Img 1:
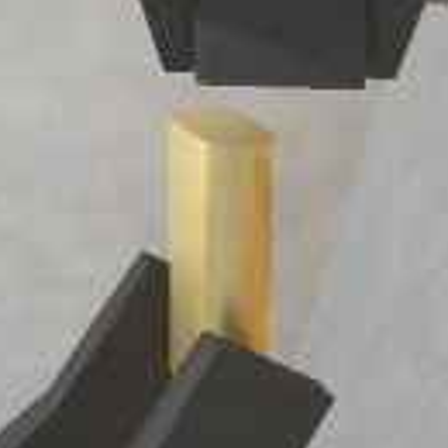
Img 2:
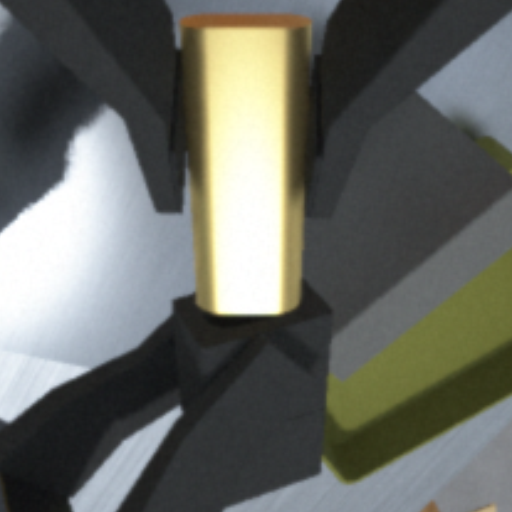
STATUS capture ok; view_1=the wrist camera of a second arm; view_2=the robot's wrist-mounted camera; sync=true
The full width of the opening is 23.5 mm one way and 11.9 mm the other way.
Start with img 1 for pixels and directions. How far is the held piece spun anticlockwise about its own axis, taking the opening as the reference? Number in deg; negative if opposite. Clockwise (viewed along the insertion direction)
-25
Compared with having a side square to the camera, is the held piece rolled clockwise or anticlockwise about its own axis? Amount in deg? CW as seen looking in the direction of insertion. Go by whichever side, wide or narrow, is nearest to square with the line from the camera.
clockwise, 21°
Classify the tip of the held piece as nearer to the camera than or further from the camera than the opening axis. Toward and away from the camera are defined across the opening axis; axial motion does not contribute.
nearer
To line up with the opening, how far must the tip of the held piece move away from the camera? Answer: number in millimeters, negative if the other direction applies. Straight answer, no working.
4
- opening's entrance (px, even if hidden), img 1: (280, 62)
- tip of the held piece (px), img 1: (221, 125)
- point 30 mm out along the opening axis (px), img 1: (274, 271)
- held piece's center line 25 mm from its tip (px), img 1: (220, 299)
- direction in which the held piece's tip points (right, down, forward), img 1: [0.04, -0.93, -0.35]
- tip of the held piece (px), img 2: (248, 298)
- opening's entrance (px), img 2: (251, 306)
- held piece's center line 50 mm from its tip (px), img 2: (246, 51)
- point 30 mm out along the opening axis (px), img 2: (250, 182)
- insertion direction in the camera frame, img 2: [0.00, 0.80, 0.59]
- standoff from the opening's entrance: 8 mm
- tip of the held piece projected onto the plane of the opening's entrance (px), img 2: (248, 328)
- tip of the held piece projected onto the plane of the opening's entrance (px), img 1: (221, 66)
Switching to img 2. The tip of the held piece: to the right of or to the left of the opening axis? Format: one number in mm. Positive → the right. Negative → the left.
-1
